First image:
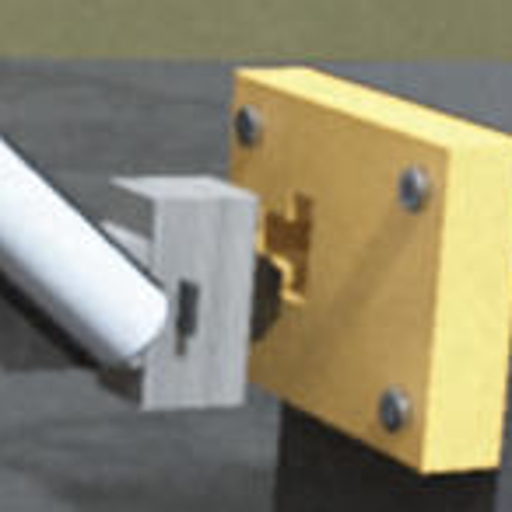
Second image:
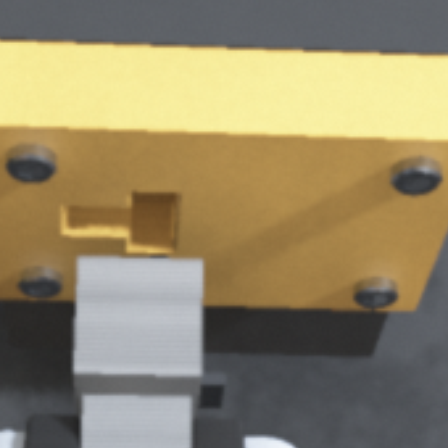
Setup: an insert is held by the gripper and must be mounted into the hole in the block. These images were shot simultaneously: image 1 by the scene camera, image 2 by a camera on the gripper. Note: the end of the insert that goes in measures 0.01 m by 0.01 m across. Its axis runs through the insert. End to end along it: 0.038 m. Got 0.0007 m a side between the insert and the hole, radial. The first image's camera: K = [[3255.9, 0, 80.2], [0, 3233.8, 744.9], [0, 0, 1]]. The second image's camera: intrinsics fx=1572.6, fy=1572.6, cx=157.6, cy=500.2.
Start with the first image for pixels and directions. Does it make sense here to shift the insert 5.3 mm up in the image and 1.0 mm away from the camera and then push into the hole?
Yes. It's already straight, so go ahead.
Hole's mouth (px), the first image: (283, 241)
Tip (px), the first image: (271, 288)
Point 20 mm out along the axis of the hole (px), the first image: (128, 249)
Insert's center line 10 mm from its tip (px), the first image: (194, 291)
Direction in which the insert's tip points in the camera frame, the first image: [0.90, -0.09, 0.42]
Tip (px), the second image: (140, 266)
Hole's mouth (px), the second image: (120, 222)
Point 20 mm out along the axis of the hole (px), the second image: (115, 395)
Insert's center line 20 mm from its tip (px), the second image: (136, 436)
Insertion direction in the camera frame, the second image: [0.02, -0.94, 0.35]
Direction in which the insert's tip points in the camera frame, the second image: [0.02, -0.93, 0.36]
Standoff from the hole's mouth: 2.4 mm
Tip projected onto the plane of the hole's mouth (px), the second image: (140, 246)
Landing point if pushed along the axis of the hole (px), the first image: (289, 287)
